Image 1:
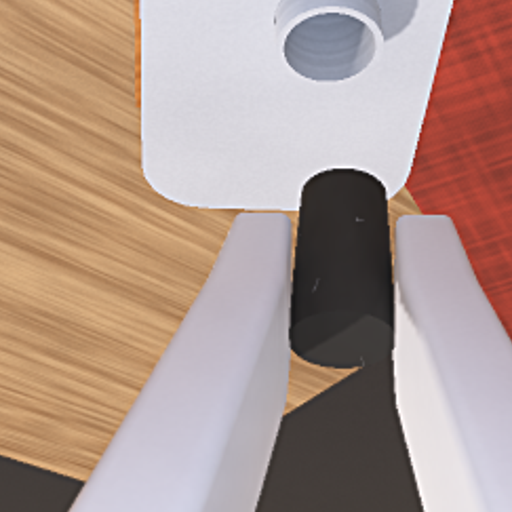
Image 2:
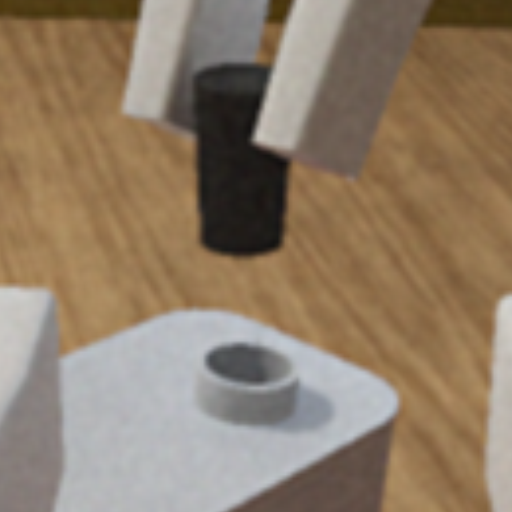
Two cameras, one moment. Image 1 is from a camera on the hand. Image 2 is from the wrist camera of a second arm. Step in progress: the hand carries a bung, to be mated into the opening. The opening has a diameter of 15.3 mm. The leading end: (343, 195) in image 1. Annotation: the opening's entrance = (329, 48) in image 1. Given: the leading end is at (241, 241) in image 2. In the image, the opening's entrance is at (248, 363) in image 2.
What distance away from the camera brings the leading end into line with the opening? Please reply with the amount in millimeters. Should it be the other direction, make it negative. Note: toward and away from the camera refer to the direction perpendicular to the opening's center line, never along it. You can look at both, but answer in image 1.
-8
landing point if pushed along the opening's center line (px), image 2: (227, 381)
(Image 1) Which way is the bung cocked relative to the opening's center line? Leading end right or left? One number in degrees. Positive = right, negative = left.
+4
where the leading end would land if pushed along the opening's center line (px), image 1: (334, 81)
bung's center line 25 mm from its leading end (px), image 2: (244, 89)
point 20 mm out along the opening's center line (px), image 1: (337, 137)
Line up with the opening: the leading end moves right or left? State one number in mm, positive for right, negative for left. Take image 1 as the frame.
0
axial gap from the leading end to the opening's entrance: 25 mm
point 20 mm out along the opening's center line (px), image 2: (260, 256)
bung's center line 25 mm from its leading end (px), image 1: (342, 329)
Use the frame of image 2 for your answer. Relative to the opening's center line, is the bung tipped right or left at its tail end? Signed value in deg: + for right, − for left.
-5
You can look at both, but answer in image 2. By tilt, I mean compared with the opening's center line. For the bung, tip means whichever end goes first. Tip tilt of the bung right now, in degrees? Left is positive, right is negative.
-5°
